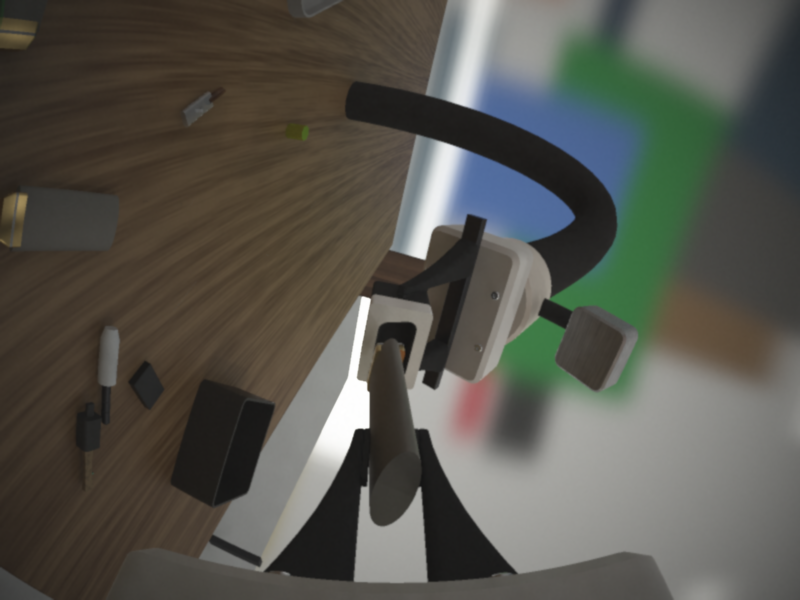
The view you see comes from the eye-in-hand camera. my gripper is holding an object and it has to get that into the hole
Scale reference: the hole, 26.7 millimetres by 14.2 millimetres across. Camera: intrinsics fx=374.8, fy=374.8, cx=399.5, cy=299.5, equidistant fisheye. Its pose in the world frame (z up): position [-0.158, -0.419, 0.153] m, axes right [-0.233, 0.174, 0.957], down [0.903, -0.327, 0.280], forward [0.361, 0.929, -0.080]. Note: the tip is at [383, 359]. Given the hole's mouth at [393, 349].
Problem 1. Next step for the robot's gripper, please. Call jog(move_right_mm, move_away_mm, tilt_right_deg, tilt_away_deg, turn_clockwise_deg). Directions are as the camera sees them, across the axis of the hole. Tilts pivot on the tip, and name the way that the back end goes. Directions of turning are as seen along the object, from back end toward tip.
jog(3.9, -1.6, -3, 2, -3)
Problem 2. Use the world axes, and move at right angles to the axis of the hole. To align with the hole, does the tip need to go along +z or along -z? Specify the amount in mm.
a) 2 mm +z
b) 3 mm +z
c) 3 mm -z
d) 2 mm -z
b
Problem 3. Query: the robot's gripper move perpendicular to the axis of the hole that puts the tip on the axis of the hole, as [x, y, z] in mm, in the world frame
[-2.3, 0.7, 3.5]
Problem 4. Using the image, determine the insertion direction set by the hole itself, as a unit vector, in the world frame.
[0.00, 0.98, -0.19]
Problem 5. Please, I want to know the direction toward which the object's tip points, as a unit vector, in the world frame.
[0.05, 0.97, -0.24]
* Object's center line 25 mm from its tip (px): [385, 392]
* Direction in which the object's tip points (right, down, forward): [-0.08, -0.34, 0.94]
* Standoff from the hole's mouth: 6 mm
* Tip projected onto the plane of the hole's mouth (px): [383, 352]
